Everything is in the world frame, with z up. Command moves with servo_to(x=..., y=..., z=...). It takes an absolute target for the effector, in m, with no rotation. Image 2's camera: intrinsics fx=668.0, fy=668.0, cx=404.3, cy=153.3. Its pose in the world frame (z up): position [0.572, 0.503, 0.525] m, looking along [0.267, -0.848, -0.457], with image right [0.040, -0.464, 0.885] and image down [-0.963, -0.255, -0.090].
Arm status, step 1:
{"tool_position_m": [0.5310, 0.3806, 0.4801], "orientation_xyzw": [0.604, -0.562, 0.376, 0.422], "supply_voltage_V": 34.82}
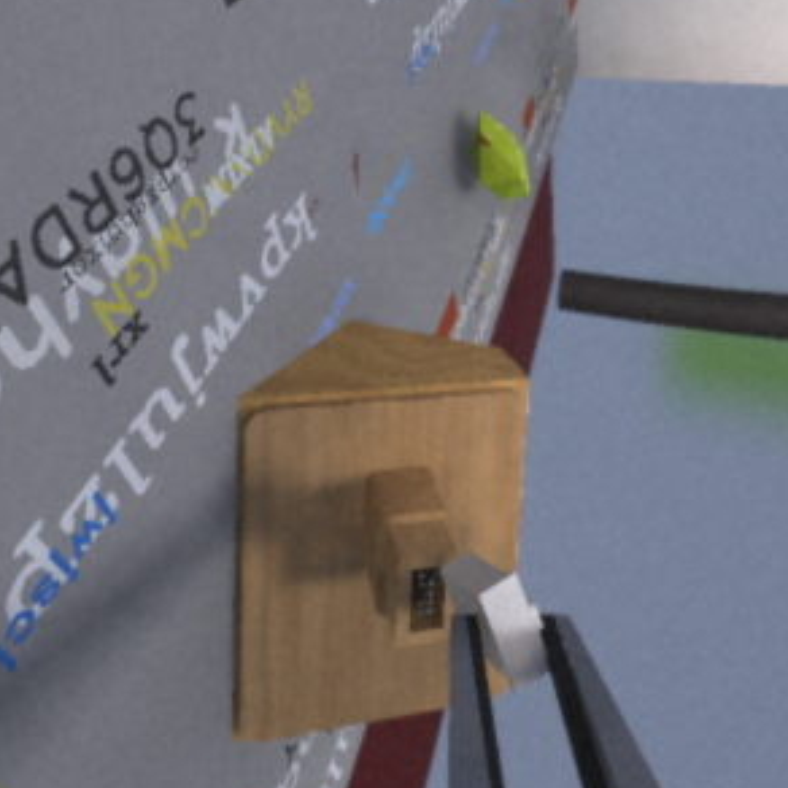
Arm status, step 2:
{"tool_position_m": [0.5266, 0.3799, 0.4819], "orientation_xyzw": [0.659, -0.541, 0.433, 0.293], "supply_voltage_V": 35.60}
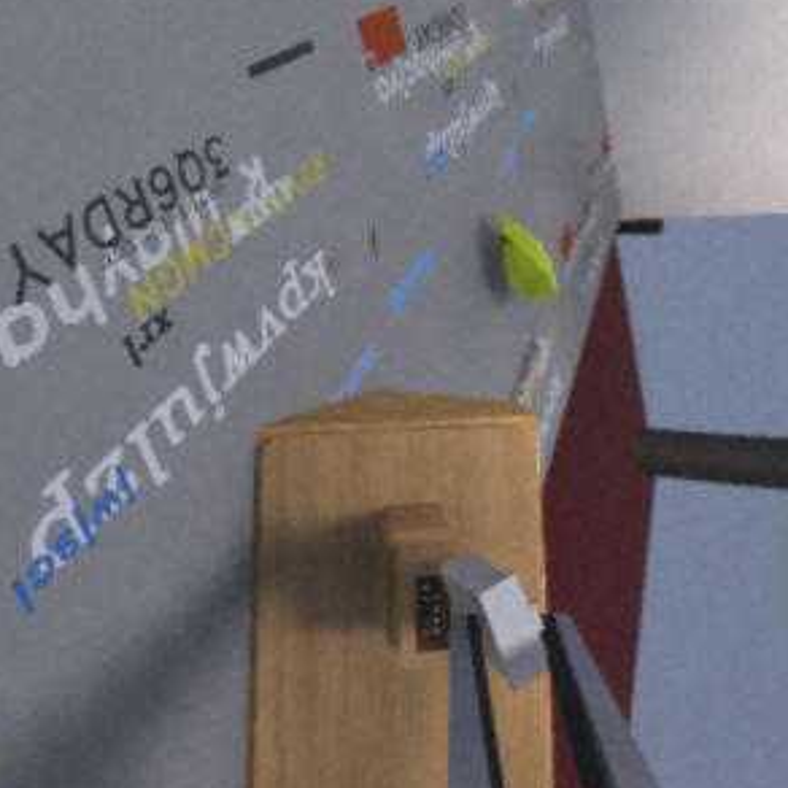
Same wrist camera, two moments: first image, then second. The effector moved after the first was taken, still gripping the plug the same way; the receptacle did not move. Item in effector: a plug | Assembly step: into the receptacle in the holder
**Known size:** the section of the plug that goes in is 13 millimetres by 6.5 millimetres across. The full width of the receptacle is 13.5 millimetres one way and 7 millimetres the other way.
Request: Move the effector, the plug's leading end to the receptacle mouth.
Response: servo_to(x=0.5211, y=0.3767, z=0.4734)
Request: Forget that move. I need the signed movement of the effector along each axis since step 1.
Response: [-0.0044, -0.0007, 0.0018]
